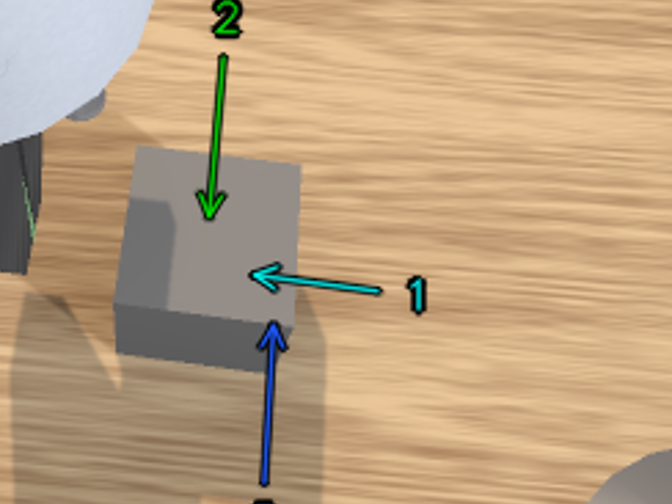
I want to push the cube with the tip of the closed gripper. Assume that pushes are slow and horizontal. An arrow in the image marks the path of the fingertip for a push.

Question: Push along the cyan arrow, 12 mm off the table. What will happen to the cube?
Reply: It slides along with almost no turn.
